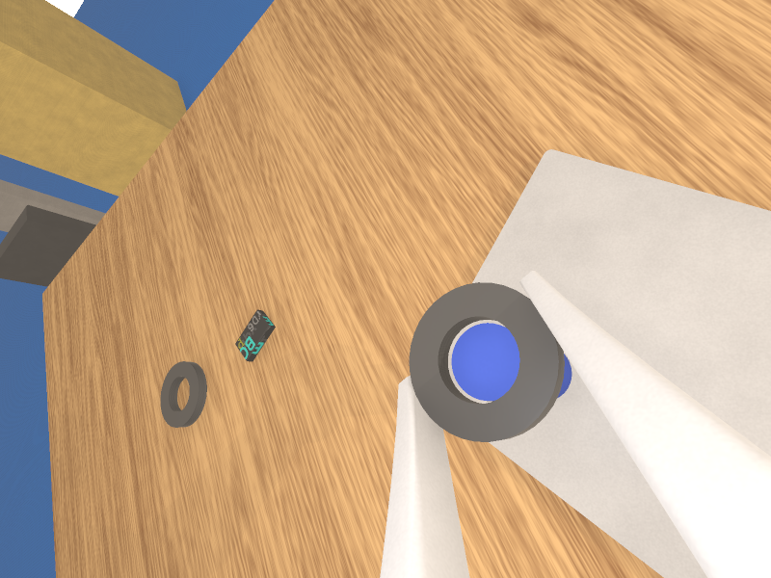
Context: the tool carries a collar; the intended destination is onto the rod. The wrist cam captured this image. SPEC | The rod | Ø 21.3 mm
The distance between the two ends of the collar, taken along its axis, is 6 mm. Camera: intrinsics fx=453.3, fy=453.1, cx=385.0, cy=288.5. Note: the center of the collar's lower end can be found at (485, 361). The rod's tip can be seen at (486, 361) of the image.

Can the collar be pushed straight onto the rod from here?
Yes. It's lined up and straight, so slide it straight on.
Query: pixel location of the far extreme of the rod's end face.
(452, 354)
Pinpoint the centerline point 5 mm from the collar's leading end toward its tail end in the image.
(478, 359)
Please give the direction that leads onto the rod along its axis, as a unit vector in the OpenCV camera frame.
[0.56, 0.20, 0.80]
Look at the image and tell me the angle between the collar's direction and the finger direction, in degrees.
50.1°
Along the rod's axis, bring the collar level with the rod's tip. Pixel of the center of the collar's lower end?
(486, 361)
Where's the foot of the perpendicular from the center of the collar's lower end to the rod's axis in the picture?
(485, 361)
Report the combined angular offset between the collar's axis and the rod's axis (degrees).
0.0°
